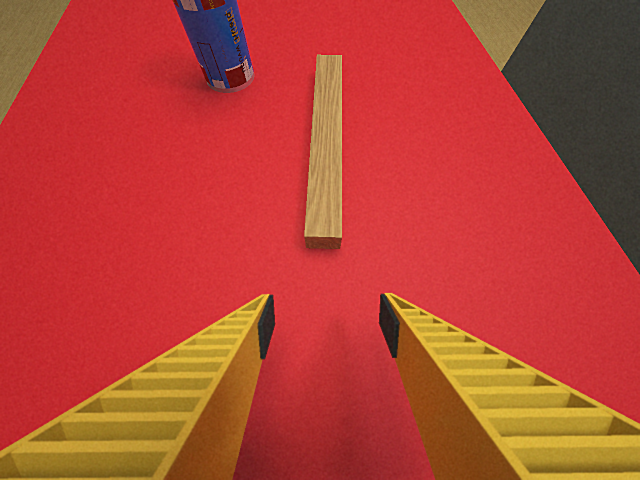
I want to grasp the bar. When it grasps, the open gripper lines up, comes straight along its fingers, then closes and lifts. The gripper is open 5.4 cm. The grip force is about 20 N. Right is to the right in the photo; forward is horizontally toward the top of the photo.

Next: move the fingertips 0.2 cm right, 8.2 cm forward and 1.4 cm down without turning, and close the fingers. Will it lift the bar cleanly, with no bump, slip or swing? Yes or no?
No

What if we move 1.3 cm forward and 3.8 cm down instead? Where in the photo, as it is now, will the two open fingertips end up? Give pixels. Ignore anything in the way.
(285, 298) and (365, 297)

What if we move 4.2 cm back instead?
(267, 407) and (388, 405)

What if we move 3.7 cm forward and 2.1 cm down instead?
(284, 257) and (367, 256)

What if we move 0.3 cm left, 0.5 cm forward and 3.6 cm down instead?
(279, 311) and (362, 310)

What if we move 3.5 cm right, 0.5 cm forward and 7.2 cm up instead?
(363, 242) and (567, 240)

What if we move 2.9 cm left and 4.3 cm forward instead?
(230, 234) and (322, 233)

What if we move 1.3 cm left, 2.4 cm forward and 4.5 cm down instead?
(270, 285) and (345, 284)

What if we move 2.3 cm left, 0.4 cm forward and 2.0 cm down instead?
(241, 309) and (332, 308)
